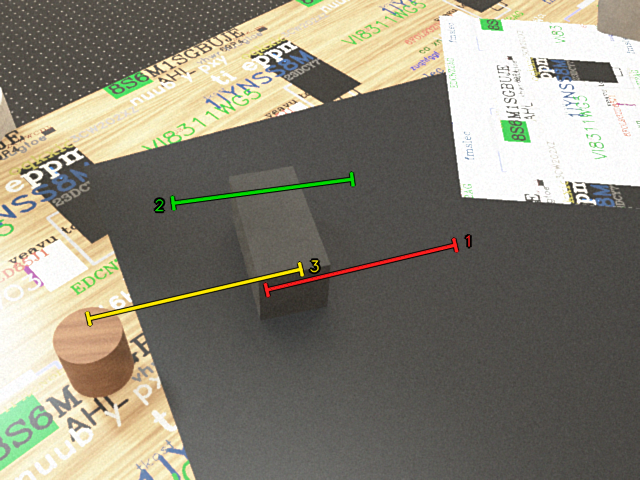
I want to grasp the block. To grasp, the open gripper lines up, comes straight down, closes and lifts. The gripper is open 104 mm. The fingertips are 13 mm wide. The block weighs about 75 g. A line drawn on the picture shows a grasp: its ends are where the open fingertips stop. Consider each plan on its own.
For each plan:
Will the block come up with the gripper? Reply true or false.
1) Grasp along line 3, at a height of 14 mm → false
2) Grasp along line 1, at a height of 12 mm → false
